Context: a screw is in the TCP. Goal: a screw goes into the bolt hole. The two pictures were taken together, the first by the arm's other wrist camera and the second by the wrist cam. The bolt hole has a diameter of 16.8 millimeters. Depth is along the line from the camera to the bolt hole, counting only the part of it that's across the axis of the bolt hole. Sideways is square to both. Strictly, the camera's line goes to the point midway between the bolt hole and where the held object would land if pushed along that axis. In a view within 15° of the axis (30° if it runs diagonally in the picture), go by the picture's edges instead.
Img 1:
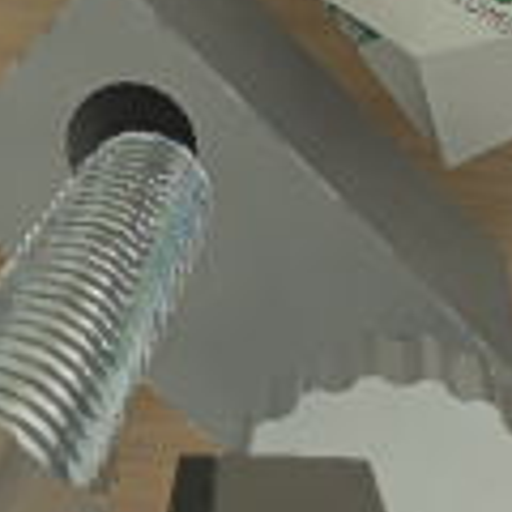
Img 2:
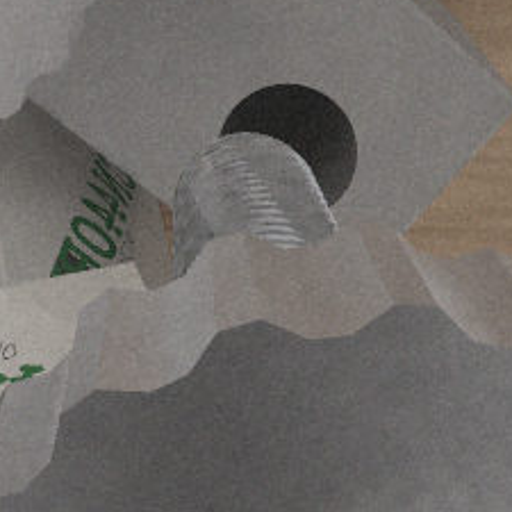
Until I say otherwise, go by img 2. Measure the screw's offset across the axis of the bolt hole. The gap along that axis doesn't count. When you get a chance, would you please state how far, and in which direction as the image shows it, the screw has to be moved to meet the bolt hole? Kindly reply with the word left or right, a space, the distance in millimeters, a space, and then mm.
right 5 mm
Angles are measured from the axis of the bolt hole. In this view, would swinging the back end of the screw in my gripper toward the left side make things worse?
No
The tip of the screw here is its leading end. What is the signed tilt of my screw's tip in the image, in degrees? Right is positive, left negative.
-3.1°
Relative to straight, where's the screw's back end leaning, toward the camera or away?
It's leaning toward the camera.
